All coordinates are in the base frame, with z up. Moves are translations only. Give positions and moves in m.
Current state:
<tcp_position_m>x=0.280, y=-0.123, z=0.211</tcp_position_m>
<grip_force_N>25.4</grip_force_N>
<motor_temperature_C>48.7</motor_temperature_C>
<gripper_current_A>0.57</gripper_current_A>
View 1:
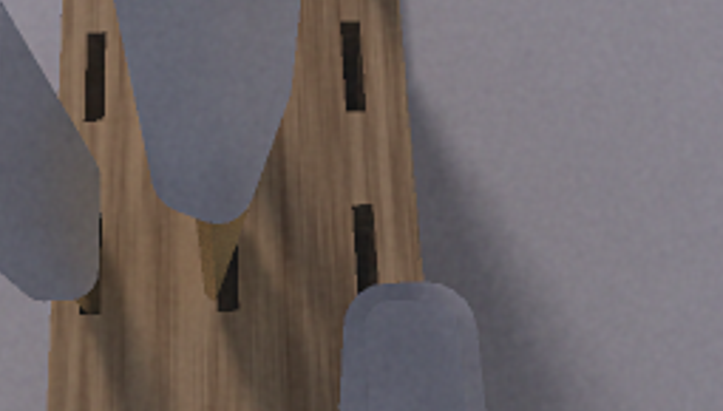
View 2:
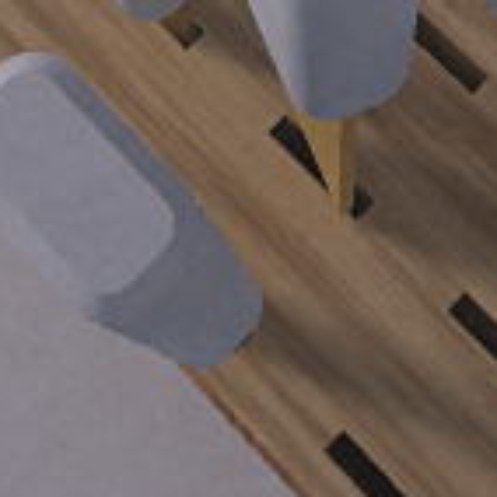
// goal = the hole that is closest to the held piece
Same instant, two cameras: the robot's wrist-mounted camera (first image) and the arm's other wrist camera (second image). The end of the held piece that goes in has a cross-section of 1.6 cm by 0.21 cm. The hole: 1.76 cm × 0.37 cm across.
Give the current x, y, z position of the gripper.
x=0.280, y=-0.123, z=0.211
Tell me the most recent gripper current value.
0.57 A
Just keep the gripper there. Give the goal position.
x=0.280, y=-0.123, z=0.211
